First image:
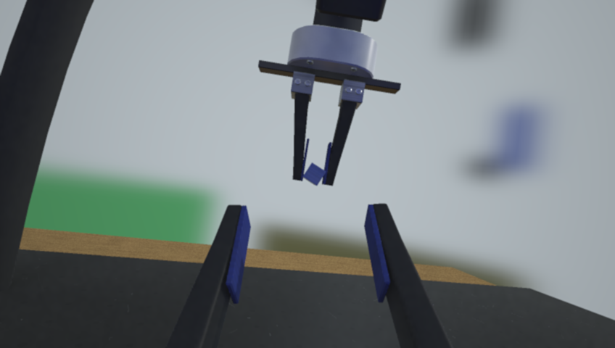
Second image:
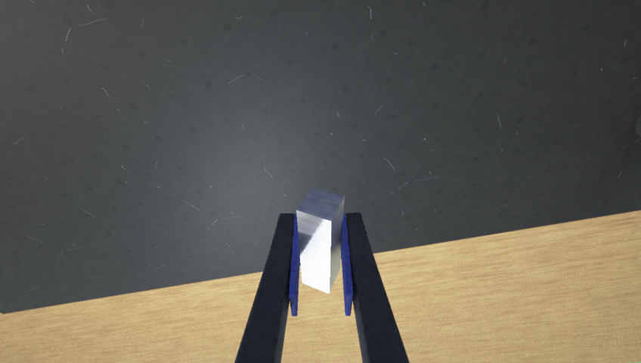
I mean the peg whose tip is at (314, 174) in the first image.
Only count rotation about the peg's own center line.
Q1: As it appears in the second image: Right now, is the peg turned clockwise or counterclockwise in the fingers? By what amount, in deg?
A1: Clockwise, 24°
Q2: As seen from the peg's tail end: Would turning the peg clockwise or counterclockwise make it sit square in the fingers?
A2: Clockwise
